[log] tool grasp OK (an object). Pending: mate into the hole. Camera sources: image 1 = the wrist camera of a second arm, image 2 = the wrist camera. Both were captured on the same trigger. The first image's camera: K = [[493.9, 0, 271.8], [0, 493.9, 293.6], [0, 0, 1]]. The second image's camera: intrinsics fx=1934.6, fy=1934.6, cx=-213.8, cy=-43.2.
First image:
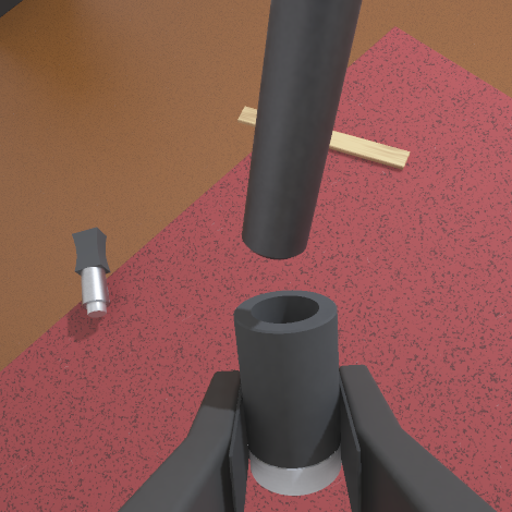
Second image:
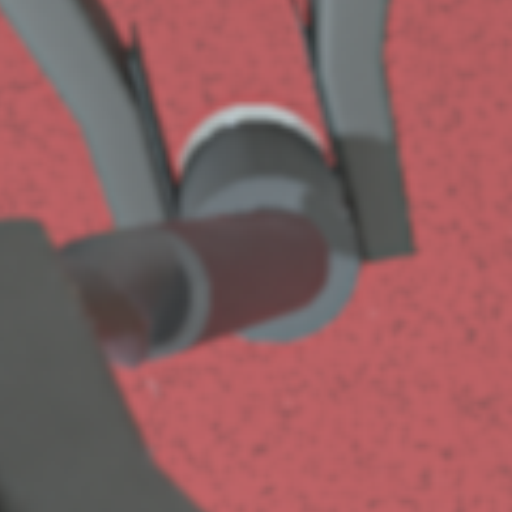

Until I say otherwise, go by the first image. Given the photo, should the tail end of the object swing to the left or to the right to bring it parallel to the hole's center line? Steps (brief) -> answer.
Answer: Leading end at [273, 244]
30 mm back along its center line: [301, 87]
If it were straight, that would be at [260, 79]
The difference has a component of 37.9 px to the right
At about 5.99 px/mm, that's 37.9 / 5.99 = 6.3 mm
Its tail end leans asin(6.3 / 30) = 12° that way, so its leading end points to the left
=> left

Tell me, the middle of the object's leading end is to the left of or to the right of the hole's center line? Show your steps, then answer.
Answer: Leading end at [273, 244], hole at [284, 308]
Gap along the axis ≈ 16.2 mm
Pushed straight in, it lands at [279, 318]
Its miss has a component of 6.4 px to the left
Scale that way ≈ 4.67 px/mm
Offset = 6.4 / 4.67 = 1.4 mm
=> left

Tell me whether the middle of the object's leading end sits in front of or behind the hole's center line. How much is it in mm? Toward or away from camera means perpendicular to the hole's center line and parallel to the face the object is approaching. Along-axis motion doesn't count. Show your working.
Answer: The first image: leading end at [273, 244], hole at [284, 308]
The second image: leading end at [279, 260], hole at [271, 261]
Let g be the gap along the axis, d the offset away from the first image's camera, and s the offset to the right in the first image
s ≈ -1.4 mm
In the first image it looks 12.8 mm out along the axis: 0.92 g + 0.4 d = 12.8
In the second image it looks -0.1 mm out along the axis: 0.3 g + 0.95 d + 0.07 s = -0.1
Solving: g = 16.1 mm, d = -5.1 mm
=> in front, 5.1 mm

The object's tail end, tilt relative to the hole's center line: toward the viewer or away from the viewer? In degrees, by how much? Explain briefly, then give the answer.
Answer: If it were straight, the object would be seen about 74° from end-on
It's seen about 57° from end-on
Its tail end leans 74 - 57 = 17° toward the viewer, so its leading end points away from the viewer
=> toward, 17 degrees

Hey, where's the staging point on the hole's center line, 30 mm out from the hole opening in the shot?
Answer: [275, 168]

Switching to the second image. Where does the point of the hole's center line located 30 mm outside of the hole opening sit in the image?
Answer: [286, 340]

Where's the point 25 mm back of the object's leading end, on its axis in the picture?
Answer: [228, 272]

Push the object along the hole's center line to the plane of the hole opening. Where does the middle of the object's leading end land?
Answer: [271, 222]

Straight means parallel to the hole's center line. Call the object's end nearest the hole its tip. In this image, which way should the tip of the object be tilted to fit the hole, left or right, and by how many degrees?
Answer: Left, 13 degrees

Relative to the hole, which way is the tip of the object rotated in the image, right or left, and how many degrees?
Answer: Right, 13 degrees

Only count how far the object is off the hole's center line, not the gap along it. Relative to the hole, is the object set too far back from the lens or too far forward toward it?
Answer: Too far forward toward the lens, 5.2 mm.

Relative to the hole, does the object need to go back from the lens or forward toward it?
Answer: Back from the lens, 5.2 mm.
